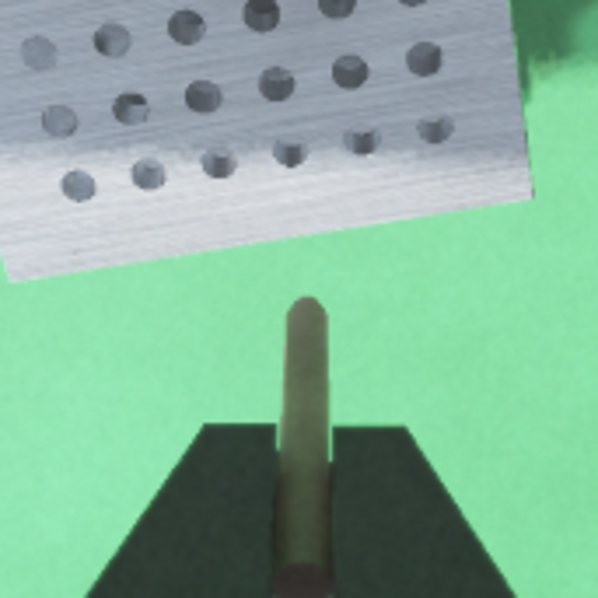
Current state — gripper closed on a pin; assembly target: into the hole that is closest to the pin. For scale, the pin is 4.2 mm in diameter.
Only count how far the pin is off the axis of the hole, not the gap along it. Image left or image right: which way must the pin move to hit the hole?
Image left

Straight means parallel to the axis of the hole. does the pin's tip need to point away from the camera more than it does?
no

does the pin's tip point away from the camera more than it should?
yes

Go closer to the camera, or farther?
Farther.

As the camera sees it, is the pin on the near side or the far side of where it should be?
the near side

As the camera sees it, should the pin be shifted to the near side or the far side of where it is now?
the far side
